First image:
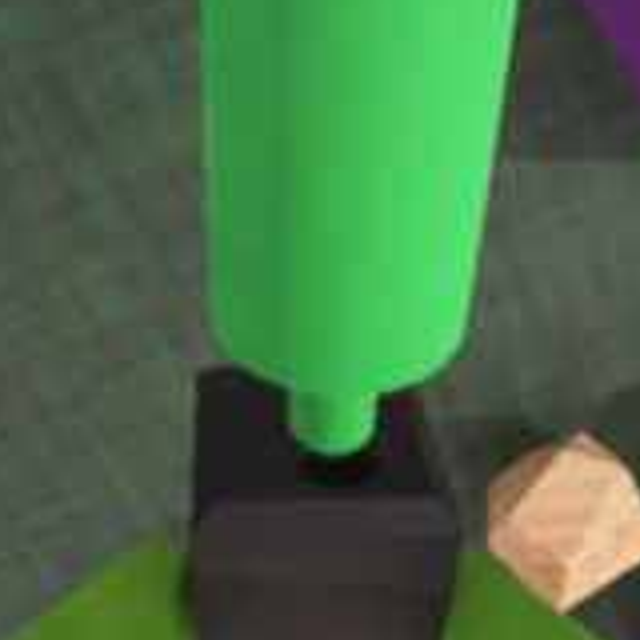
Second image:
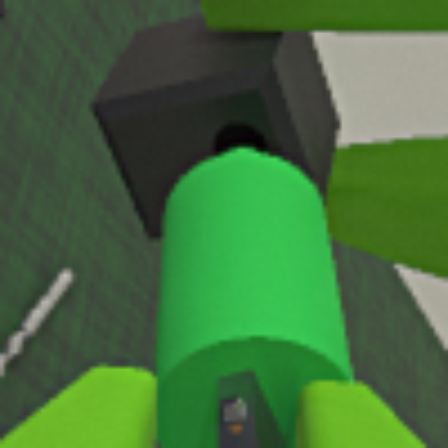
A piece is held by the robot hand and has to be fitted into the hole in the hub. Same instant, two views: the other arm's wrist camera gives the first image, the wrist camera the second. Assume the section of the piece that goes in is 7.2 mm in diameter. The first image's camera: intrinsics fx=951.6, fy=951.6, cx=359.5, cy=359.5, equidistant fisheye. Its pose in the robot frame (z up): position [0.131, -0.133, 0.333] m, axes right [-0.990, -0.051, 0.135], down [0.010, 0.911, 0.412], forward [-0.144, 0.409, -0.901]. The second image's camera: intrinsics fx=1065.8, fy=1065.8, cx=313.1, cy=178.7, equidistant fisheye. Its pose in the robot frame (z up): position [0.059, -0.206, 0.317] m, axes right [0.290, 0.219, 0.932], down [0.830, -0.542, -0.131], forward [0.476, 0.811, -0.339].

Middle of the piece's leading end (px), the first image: x=330, y=424
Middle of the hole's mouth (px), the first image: x=339, y=462
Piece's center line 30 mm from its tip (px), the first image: x=350, y=111
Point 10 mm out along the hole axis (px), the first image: x=345, y=367
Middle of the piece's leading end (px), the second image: x=242, y=170
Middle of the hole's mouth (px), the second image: x=240, y=147
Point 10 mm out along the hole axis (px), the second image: x=226, y=186
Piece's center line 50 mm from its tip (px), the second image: x=255, y=434
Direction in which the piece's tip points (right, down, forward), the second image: [-0.08, -0.50, 0.86]
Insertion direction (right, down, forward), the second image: [0.12, -0.52, 0.84]
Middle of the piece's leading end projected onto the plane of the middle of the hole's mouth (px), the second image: x=248, y=153
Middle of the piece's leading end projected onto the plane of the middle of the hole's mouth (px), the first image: x=328, y=468
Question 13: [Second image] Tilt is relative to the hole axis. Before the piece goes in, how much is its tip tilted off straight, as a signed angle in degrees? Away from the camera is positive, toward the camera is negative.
+5.4°
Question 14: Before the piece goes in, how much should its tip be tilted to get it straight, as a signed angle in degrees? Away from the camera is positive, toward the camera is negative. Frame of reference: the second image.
-5.4°
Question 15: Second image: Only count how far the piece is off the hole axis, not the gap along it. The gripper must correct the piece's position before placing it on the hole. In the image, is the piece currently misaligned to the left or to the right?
To the right
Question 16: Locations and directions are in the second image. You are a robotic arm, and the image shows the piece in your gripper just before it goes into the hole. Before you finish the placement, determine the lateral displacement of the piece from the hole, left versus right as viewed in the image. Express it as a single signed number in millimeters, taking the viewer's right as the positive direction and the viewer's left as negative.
+1.3 mm
